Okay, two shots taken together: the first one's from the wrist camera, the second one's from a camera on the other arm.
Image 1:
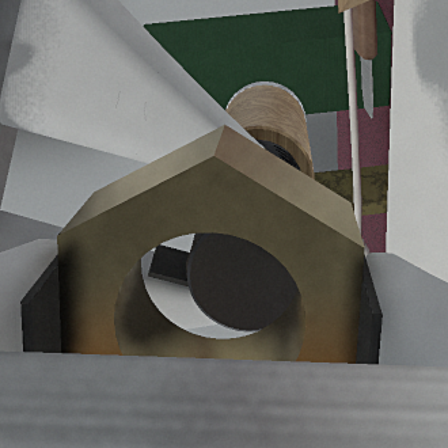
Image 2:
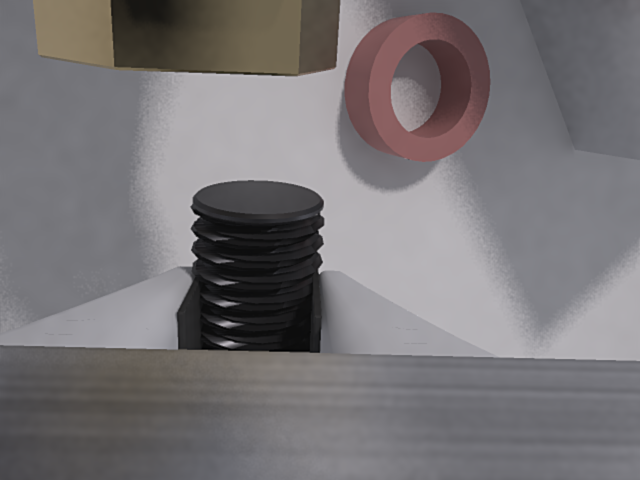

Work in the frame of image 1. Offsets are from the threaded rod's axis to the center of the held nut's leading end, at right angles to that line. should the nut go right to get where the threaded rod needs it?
yes
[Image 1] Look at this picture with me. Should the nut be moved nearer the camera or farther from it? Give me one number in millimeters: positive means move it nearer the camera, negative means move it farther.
-8.5 mm
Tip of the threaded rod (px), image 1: [248, 276]
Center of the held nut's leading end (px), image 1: [221, 265]
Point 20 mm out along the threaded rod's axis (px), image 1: [242, 334]
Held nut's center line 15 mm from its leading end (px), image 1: [211, 315]
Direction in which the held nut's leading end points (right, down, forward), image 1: [-0.02, -0.27, 0.96]
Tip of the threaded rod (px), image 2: [259, 195]
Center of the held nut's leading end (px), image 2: [197, 63]
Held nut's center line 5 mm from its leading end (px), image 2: [197, 21]
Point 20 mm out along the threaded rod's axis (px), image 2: [262, 52]
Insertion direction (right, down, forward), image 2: [-0.05, 0.94, 0.33]
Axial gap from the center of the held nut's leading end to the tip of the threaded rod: 1.84 cm
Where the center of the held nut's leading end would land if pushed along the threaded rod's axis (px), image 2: [199, 202]
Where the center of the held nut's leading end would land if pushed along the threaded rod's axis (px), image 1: [230, 221]
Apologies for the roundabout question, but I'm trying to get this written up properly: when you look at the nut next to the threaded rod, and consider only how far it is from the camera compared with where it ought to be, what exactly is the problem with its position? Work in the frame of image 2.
It's too close to the camera
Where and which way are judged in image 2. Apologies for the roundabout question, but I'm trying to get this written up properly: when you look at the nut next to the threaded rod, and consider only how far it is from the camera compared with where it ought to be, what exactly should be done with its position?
Move it farther from the camera
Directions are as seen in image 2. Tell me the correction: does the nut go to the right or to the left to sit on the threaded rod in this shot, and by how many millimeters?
To the right, 8.4 millimeters
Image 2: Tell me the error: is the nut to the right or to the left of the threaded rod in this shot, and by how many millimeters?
To the left, 8.4 millimeters
